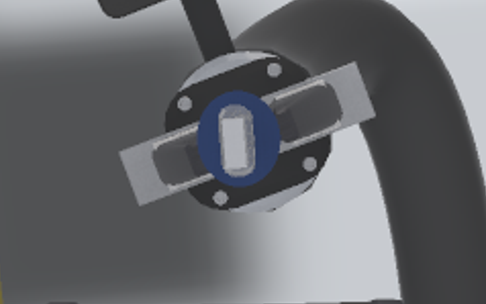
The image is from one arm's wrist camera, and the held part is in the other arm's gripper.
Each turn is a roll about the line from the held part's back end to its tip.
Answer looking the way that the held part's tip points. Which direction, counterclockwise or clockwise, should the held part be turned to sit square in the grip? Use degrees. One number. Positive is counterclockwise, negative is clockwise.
-16

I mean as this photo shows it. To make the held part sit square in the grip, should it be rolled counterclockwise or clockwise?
Counterclockwise

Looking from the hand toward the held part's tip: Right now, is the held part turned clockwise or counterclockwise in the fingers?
Counterclockwise

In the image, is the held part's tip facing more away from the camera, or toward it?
Toward
